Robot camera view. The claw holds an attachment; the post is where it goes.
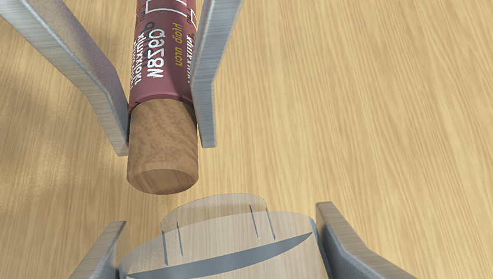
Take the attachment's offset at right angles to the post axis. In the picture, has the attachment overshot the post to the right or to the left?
It has overshot to the right.

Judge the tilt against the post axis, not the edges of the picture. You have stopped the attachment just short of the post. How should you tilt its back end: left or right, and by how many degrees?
Left, 8°

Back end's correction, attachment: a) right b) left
b
